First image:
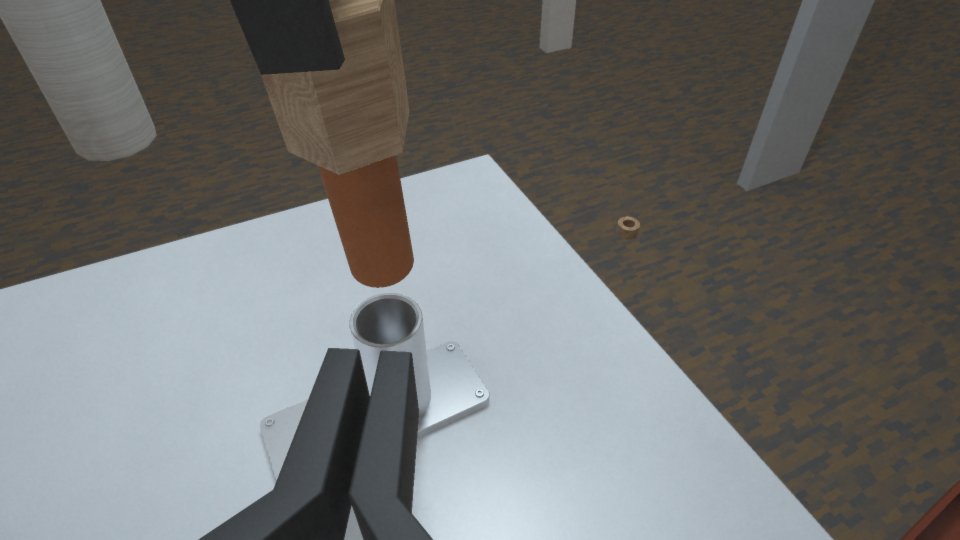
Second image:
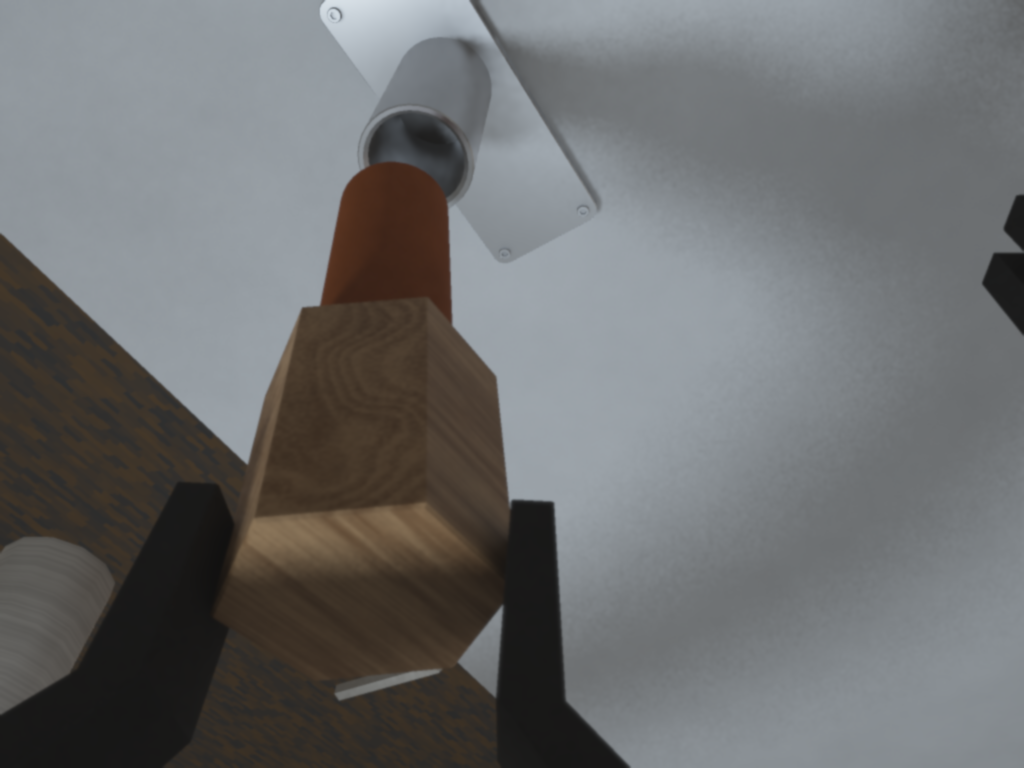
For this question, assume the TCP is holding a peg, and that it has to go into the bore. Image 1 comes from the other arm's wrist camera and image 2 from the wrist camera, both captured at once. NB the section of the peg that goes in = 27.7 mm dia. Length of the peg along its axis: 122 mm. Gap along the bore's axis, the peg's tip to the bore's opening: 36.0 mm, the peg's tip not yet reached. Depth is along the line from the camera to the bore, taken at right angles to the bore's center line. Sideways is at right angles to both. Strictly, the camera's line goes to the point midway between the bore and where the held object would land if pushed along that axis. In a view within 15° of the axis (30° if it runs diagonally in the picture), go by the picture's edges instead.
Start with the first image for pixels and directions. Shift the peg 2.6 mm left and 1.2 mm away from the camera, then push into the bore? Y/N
No. Swing the peg's tail end 3° right and 7° away from the camera, pivoting on its tip. Then make that move, and slide it straight in.
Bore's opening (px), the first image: (385, 318)
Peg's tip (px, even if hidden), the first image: (382, 264)
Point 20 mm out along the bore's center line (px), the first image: (380, 289)
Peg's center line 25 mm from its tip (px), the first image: (373, 226)
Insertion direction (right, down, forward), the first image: [0.01, 0.72, 0.70]
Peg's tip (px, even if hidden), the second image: (394, 209)
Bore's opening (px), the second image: (415, 162)
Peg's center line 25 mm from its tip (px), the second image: (391, 258)
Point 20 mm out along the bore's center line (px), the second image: (404, 192)
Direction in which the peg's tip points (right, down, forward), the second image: [-0.08, -0.63, 0.78]
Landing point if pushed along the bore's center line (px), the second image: (416, 153)
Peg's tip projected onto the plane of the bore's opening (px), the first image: (391, 319)
